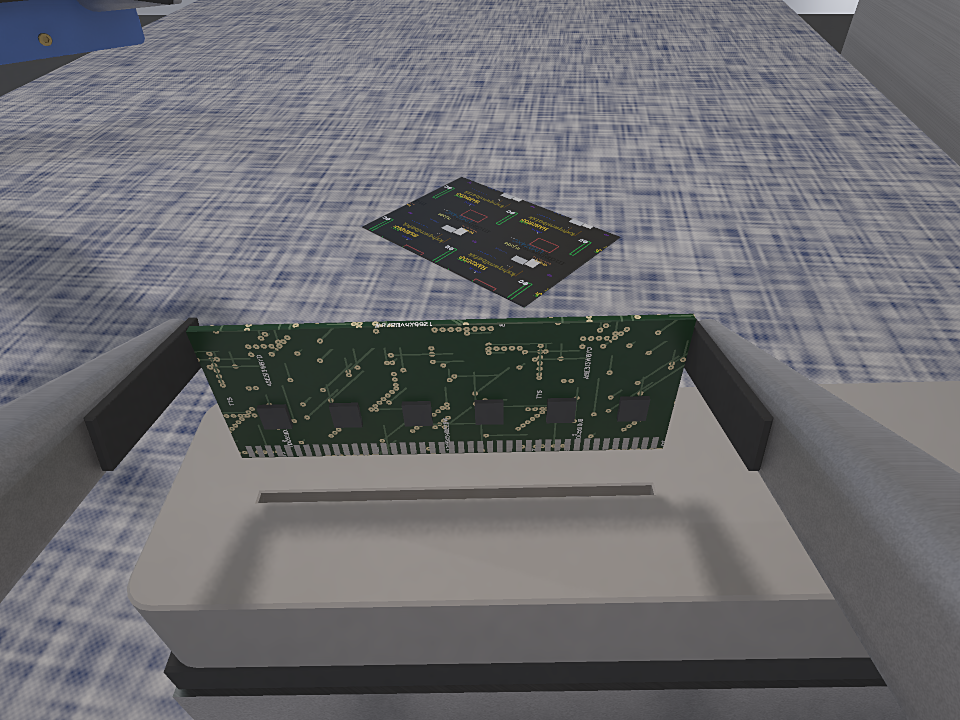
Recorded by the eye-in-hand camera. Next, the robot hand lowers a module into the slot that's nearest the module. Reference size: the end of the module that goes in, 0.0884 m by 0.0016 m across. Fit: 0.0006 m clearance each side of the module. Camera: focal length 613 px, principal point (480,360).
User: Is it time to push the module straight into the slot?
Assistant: Yes. It's lined up and straight, so guide it straight in.

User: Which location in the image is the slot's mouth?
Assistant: (455,492)

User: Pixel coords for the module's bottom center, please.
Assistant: (451,451)

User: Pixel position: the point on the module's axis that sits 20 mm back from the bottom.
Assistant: (445,382)

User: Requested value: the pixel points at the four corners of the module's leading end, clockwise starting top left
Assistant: (254,452), (650,444), (652,449), (252,458)

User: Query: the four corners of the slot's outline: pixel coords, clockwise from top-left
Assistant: (265,491), (646,484), (649,493), (262,501)

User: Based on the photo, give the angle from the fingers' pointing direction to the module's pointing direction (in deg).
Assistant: 75.9°

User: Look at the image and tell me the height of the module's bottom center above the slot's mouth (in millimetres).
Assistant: 14.6 mm

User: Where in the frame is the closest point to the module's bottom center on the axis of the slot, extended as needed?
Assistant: (451,450)

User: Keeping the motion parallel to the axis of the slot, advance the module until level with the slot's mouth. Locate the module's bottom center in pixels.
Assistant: (455,493)

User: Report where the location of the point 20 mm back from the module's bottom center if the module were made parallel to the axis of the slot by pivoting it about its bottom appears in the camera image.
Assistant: (445,382)

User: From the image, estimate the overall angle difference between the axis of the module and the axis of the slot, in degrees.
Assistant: 0.0°
